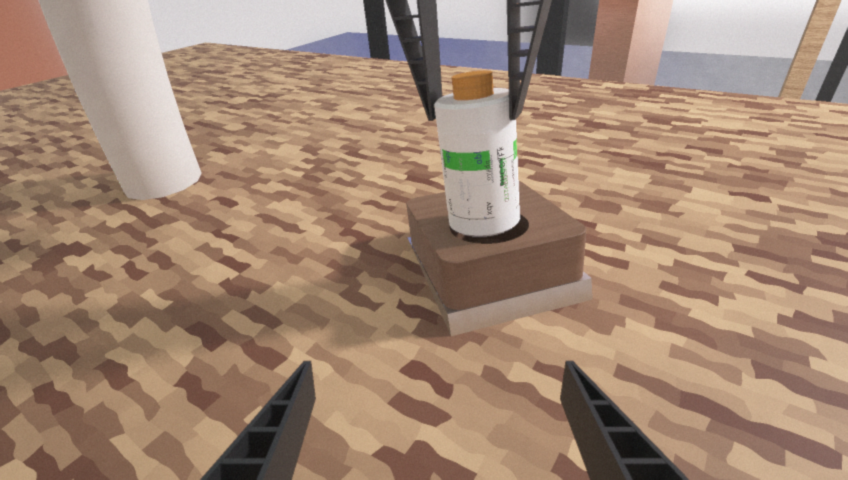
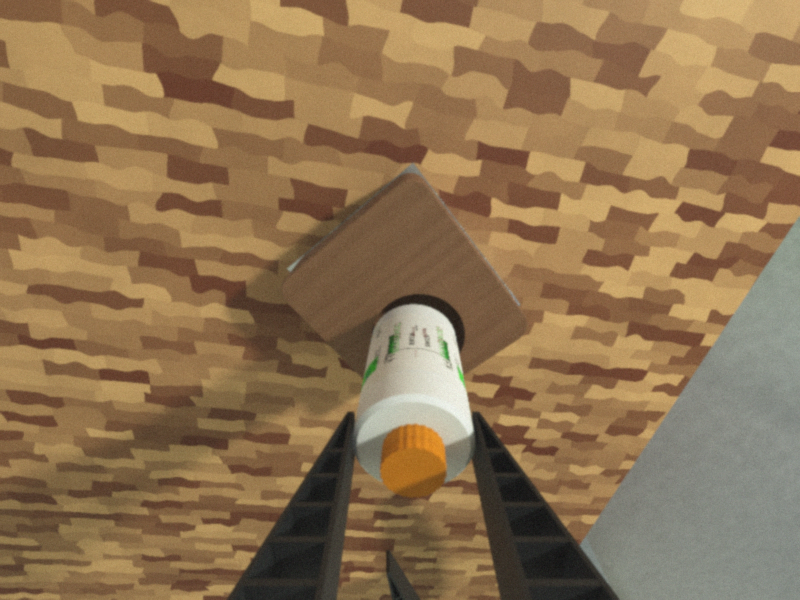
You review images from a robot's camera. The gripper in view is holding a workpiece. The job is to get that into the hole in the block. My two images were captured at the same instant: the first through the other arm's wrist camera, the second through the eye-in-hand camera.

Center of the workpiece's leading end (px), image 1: [484, 221]
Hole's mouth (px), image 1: [488, 224]
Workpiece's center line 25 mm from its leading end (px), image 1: [481, 186]
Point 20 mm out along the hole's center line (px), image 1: [487, 197]
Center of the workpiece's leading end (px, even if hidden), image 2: [413, 341]
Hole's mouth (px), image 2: [418, 337]
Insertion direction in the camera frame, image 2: [0.00, -0.38, 0.92]
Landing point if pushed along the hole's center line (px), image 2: [413, 338]
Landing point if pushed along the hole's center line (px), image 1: [484, 225]
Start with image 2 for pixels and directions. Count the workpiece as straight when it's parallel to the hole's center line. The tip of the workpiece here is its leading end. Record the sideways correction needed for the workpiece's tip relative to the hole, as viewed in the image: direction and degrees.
Left, 1.9°
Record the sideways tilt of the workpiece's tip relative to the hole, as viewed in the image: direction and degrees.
Right, 1.9°
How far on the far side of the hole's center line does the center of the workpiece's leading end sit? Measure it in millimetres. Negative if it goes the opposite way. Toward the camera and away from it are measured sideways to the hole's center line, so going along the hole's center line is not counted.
+1
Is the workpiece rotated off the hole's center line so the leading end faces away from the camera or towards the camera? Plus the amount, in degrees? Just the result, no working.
0.9 degrees towards
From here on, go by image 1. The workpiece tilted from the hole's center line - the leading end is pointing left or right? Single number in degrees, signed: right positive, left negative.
+2.1
